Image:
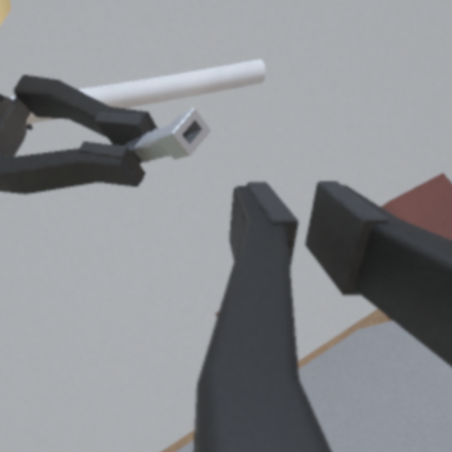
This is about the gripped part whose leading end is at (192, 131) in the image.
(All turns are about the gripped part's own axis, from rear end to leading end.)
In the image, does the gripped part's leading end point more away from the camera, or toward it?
Toward
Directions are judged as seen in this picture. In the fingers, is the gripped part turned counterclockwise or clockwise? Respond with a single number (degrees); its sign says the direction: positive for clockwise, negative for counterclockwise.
+13
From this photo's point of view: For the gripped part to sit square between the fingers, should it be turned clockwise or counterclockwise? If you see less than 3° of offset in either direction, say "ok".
Counterclockwise
